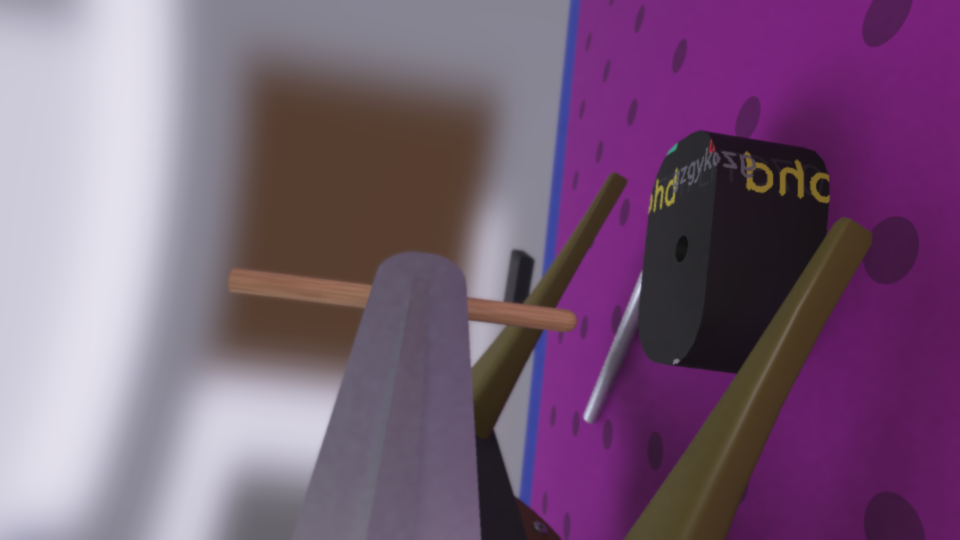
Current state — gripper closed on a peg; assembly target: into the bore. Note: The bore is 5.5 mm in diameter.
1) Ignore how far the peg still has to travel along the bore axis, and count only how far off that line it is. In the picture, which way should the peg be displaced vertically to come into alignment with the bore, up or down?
Up

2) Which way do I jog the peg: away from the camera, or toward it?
toward

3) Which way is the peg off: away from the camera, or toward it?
away
